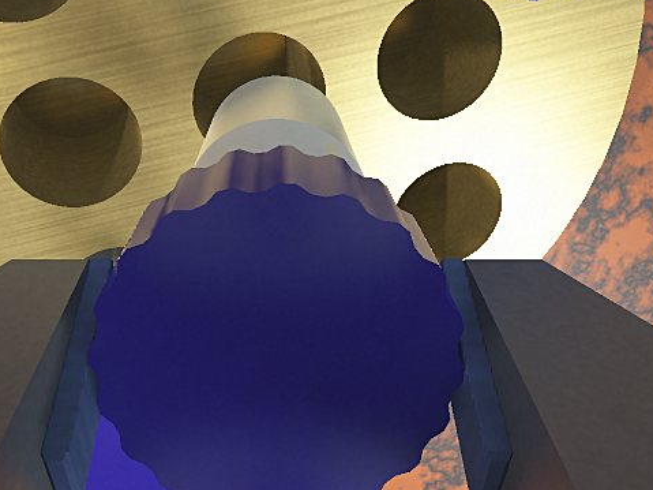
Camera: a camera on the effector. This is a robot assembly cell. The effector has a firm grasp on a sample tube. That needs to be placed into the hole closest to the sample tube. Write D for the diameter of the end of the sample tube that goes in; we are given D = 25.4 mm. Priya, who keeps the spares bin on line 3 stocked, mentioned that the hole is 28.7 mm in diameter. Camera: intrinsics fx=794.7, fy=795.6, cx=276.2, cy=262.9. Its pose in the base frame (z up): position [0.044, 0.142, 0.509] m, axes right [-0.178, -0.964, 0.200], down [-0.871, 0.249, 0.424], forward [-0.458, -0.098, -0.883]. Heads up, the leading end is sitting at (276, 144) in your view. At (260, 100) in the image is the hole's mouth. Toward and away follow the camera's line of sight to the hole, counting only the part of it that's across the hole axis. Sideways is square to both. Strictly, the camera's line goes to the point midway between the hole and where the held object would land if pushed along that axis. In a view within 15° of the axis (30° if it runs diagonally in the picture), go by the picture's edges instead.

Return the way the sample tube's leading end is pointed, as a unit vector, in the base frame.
[-0.12, -0.18, -0.98]

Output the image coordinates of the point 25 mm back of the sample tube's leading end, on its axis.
(276, 178)

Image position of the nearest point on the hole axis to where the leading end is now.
(284, 142)

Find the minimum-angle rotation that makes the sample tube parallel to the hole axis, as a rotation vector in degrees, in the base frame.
[10, -13, 1]

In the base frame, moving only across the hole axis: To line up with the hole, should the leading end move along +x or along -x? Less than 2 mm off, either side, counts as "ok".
ok

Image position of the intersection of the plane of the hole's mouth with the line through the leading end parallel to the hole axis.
(253, 102)

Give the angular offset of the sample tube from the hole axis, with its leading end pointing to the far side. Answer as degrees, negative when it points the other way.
16

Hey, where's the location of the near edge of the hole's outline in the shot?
(227, 42)

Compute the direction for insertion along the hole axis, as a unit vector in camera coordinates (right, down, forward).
[-0.22, -0.52, 0.83]

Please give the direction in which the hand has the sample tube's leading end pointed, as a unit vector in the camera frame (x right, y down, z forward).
[0.00, -0.35, 0.94]

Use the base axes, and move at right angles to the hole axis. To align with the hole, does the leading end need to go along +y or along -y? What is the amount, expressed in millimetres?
1.6 mm -y

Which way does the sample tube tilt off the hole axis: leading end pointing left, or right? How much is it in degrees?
6° right

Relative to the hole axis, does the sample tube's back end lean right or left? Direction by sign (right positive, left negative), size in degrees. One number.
-6

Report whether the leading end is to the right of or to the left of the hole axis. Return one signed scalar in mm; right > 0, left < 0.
-1.5

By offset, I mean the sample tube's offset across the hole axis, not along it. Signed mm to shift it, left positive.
-1.5 mm

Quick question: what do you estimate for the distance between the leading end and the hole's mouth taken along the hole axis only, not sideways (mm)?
22.6

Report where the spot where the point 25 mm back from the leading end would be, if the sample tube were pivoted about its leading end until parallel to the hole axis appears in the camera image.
(310, 205)
